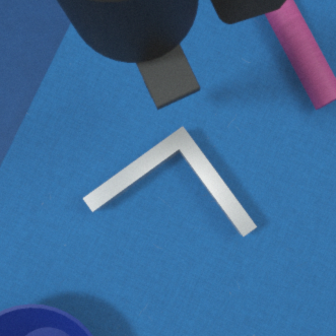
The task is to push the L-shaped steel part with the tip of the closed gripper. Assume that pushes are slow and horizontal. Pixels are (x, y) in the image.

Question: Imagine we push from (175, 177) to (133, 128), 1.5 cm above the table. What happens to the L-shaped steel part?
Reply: It slides along with almost no turn.
